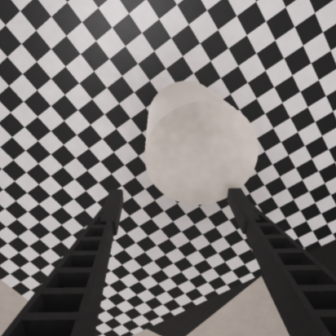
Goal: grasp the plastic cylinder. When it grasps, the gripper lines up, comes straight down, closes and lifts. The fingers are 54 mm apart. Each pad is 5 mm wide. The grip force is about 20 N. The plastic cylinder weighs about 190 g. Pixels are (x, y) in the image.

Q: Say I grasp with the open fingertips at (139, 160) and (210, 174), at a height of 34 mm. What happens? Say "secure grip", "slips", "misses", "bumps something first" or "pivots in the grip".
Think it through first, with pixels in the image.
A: Way in: clear.
The fingers overlap it by 44 mm from their tips.
They meet a corner or a slope.
That's too steep for friction to hold.
Answer: slips
